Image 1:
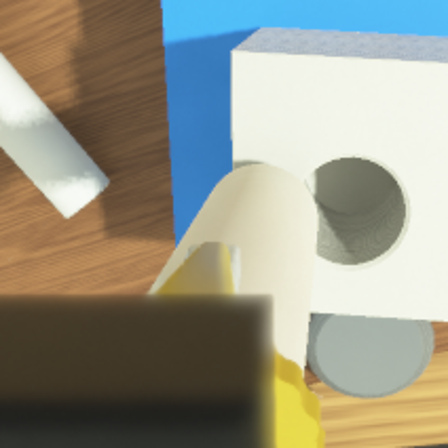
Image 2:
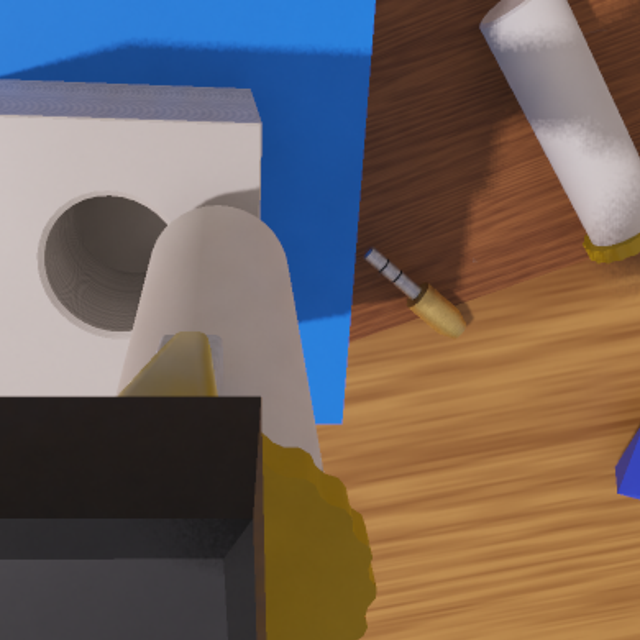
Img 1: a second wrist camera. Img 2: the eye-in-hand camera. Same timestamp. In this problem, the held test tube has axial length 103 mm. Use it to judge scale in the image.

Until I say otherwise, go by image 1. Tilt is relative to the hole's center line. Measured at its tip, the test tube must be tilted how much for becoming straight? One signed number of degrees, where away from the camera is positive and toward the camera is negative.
-2.3°
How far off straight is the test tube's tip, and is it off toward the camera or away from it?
2.3°, away from the camera
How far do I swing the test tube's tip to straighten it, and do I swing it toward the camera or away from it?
2.3°, toward the camera
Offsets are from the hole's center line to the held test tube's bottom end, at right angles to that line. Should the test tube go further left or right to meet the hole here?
right
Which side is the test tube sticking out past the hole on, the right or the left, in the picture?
left
